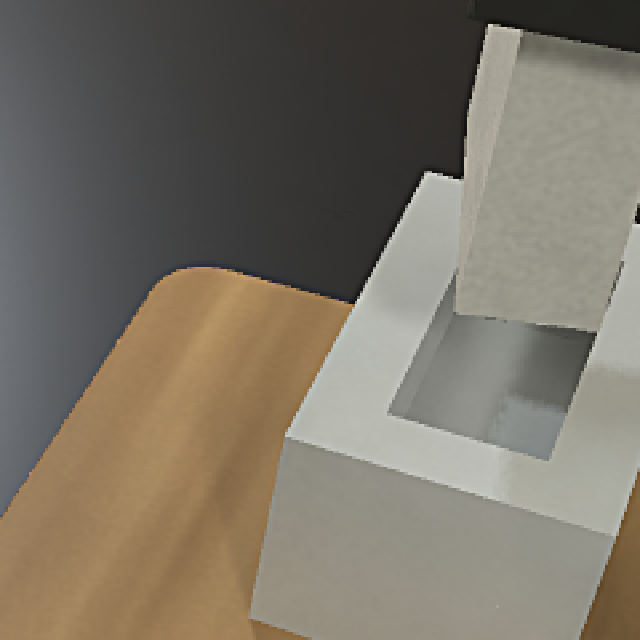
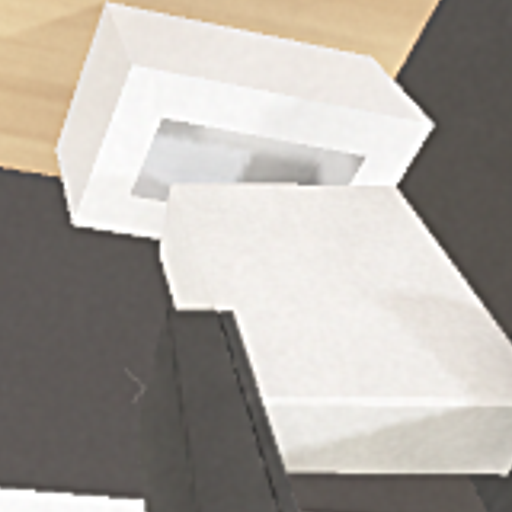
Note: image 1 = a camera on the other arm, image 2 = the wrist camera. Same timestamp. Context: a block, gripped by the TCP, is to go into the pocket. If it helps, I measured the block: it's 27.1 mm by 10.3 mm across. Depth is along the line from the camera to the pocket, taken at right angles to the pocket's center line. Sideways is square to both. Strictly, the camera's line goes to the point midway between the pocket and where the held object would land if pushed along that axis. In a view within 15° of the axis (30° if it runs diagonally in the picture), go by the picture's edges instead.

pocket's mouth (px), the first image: [511, 334]
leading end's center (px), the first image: [527, 221]
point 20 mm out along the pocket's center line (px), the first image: [571, 125]
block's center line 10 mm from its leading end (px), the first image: [556, 113]
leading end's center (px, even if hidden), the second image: [272, 216]
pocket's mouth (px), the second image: [246, 176]
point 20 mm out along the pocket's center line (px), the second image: [295, 268]
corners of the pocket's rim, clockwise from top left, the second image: [161, 117], [367, 156], [323, 229], [129, 195]
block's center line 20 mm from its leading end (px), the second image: [325, 323]
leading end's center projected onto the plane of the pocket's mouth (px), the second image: [246, 168]
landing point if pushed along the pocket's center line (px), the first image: [495, 334]
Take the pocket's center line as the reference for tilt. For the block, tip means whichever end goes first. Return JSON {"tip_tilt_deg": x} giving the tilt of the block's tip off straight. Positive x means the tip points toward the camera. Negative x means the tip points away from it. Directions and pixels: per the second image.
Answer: {"tip_tilt_deg": -2}
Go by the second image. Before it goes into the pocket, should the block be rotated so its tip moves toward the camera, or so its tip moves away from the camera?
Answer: It should be rotated so its tip moves toward the camera.
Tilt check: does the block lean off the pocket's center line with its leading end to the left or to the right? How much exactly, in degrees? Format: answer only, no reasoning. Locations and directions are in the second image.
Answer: 1 degree right
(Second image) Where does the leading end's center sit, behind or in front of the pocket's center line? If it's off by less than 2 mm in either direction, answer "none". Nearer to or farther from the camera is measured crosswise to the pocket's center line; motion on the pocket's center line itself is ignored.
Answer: none
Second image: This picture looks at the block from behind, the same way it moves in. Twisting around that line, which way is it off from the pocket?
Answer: Counterclockwise.
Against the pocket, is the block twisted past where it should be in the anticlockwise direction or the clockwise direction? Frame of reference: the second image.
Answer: anticlockwise
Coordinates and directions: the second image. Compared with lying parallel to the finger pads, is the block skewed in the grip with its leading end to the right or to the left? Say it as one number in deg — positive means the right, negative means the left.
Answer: 1
